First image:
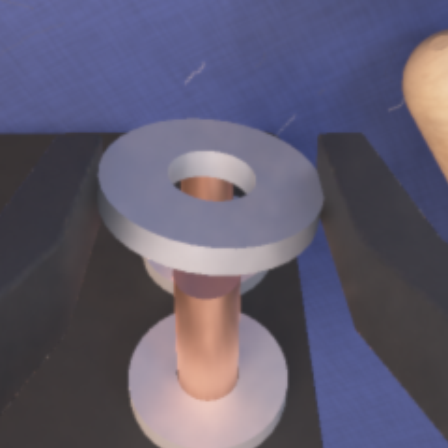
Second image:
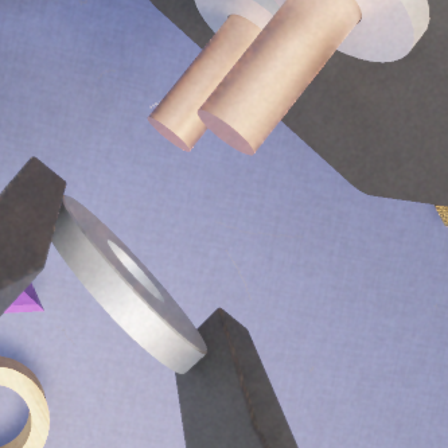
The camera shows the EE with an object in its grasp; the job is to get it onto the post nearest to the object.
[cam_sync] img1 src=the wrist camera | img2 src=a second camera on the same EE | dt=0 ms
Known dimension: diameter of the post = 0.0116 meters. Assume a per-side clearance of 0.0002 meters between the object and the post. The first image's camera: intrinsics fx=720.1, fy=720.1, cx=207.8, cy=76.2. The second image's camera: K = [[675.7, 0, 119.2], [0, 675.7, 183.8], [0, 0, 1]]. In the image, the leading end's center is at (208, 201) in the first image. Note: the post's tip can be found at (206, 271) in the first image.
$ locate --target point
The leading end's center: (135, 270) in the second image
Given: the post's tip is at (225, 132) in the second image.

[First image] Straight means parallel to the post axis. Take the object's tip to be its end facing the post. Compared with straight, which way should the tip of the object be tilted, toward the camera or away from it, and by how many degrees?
Away from the camera, 8°
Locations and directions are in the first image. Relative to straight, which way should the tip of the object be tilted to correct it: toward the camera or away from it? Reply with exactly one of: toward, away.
away
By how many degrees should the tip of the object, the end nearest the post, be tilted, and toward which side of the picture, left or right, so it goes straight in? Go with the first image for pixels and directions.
7° to the right
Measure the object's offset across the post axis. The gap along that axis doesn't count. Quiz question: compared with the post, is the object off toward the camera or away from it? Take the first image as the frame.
Toward it
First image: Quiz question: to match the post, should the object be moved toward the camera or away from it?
Away from it
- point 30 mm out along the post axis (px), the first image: (205, 133)
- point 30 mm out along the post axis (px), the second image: (109, 277)
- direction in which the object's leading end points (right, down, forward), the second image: [0.73, -0.68, -0.04]
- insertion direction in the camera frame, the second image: [0.63, -0.78, 0.07]
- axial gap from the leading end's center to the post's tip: 26.4 mm
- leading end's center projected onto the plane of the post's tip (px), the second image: (247, 129)
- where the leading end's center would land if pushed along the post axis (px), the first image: (209, 323)
